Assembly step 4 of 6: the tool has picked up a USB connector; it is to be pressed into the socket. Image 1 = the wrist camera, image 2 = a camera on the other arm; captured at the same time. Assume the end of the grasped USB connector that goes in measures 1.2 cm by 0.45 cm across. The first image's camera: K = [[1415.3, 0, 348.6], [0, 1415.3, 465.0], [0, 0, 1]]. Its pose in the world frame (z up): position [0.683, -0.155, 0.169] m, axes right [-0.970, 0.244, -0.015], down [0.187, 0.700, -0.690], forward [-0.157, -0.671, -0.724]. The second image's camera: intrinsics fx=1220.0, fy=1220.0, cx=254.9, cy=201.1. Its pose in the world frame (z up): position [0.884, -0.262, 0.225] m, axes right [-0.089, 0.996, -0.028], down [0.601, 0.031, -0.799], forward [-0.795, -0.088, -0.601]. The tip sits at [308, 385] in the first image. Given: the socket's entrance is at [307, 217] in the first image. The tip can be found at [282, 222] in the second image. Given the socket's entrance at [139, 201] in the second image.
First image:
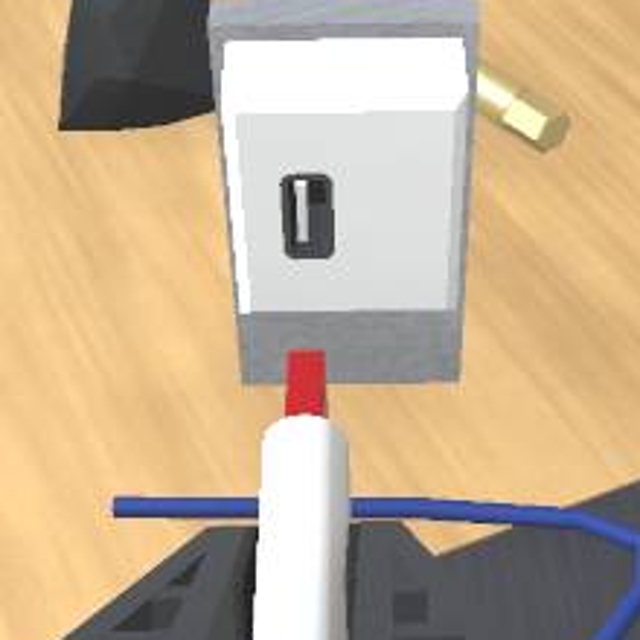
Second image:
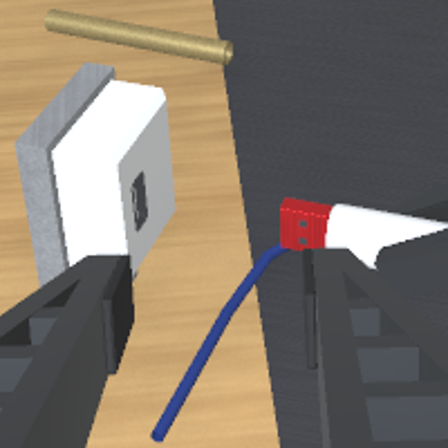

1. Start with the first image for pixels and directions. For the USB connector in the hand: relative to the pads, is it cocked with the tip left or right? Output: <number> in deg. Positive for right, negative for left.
0

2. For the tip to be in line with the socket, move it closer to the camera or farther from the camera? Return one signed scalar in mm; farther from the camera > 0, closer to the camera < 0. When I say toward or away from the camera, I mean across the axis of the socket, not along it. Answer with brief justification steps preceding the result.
The first image: tip at [308, 385], socket at [307, 217]
The second image: tip at [282, 222], socket at [139, 201]
Let g be the gap along the axis, d the offset away from the first image's camera, and s the offset to the right in the first image
s ≈ 0.7 mm
In the first image it looks 20.5 mm out along the axis: 0.59 g + 0.8 d = 20.5
In the second image it looks 33.8 mm out along the axis: 0.93 g + 0.22 d + 0.29 s = 33.8
Solving: g = 36.4 mm, d = -1.2 mm
=> 1.2

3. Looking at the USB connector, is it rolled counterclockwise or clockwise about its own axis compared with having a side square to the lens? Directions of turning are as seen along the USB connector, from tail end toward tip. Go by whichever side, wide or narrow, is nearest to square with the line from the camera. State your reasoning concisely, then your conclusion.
Across its tip, its midline runs from [290, 386] to [327, 384]
Square to the camera, that would run from [290, 385] to [327, 386]
So it's rolled about 5° counterclockwise
=> counterclockwise
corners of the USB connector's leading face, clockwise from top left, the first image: [287, 350], [324, 348], [329, 419], [294, 420]
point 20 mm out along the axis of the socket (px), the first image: [305, 308]
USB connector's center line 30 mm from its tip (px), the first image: [304, 573]
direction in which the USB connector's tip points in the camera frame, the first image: [0.00, -0.72, 0.69]
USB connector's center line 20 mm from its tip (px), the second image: [365, 237]
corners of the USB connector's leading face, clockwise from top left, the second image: [285, 196], [286, 235], [280, 247], [279, 208]
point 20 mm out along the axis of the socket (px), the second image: [216, 216]
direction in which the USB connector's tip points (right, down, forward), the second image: [-0.94, -0.18, 0.28]
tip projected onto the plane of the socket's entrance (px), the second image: [140, 195]
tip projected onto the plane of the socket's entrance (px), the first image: [313, 209]
